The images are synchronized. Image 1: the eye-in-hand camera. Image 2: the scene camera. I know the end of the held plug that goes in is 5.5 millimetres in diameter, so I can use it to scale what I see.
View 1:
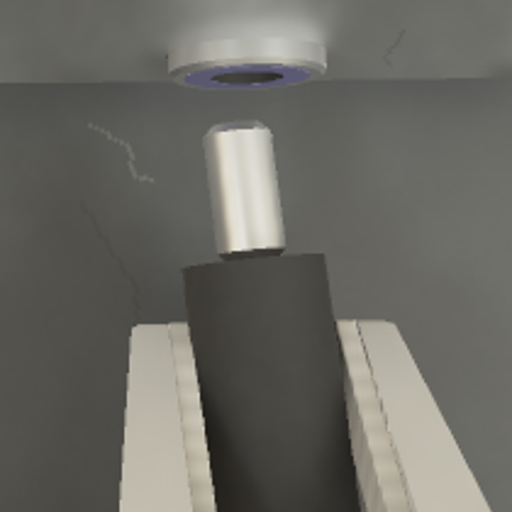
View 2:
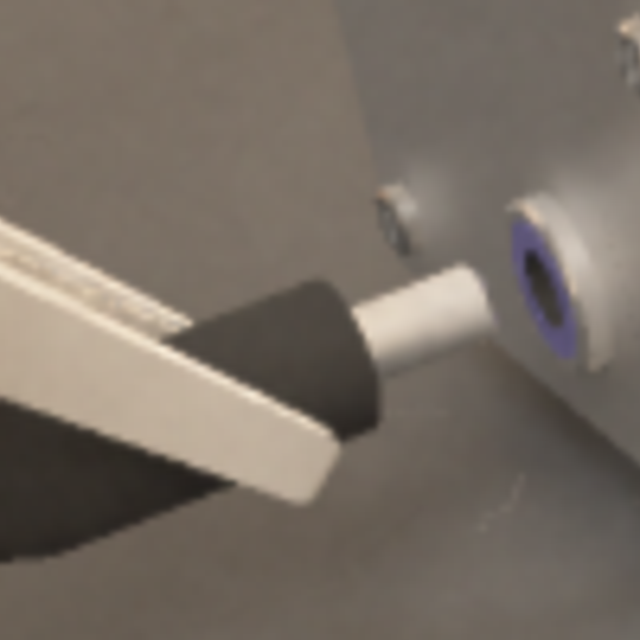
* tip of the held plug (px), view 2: (484, 299)
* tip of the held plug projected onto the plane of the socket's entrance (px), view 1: (233, 76)
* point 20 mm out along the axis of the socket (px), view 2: (278, 391)
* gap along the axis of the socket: 0.0040 m
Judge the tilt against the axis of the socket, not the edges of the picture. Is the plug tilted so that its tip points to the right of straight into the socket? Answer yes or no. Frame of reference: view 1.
no
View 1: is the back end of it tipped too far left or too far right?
right
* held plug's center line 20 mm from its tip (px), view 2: (224, 400)
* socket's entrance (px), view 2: (543, 289)
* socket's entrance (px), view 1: (246, 77)
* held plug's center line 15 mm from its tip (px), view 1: (259, 313)
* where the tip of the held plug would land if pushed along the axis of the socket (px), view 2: (536, 279)
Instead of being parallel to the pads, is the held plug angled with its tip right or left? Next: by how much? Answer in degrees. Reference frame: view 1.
4° left
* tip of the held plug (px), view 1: (235, 124)
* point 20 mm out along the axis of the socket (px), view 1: (259, 327)
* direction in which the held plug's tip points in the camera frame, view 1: [-0.09, -0.96, 0.26]
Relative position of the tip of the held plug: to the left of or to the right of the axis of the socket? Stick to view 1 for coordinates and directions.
left
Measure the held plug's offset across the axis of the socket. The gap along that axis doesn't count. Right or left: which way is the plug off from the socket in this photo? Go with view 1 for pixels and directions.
It's off to the left.
